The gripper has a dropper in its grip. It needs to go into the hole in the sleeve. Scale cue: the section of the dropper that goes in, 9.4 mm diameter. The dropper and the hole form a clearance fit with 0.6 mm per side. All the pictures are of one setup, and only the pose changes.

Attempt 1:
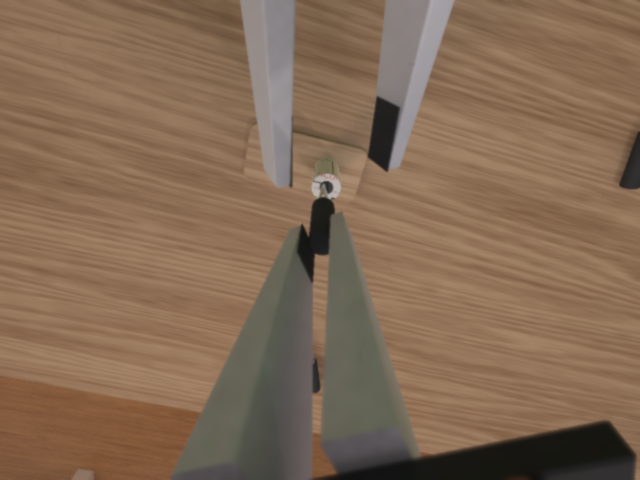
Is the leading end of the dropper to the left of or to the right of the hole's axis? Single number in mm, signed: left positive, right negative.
2.0
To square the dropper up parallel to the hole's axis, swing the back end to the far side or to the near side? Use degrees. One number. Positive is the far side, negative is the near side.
0
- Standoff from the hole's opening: 8.3 mm

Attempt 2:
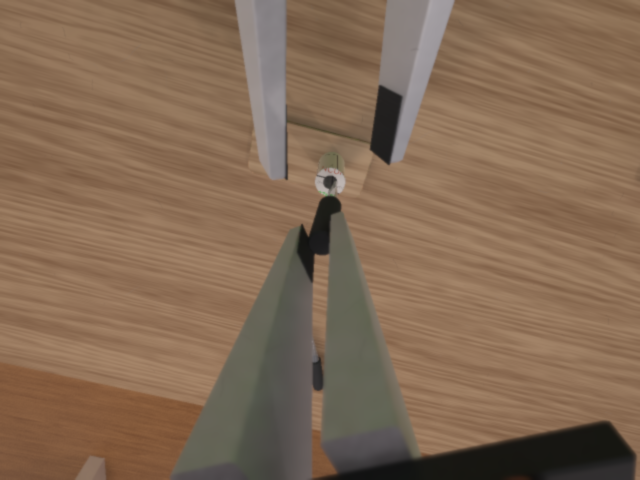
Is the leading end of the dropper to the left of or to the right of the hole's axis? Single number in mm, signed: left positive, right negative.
-3.9
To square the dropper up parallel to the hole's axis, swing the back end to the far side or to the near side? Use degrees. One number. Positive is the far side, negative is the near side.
-1
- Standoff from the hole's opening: 4.0 mm

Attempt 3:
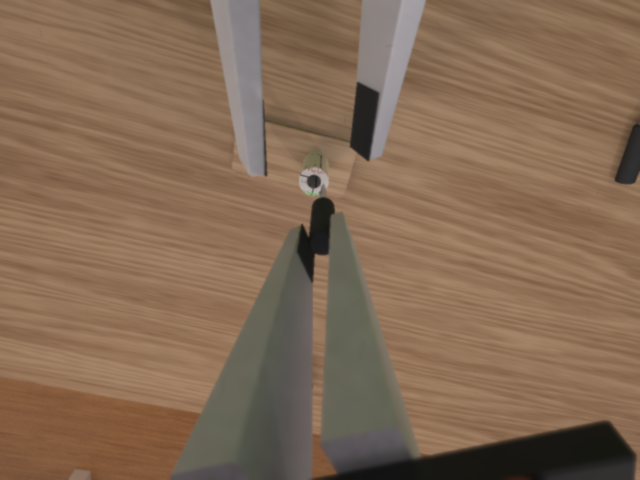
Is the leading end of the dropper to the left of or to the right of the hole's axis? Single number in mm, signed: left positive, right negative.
-7.2
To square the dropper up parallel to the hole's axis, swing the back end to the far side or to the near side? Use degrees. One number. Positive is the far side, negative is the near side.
0
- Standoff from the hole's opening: 4.6 mm
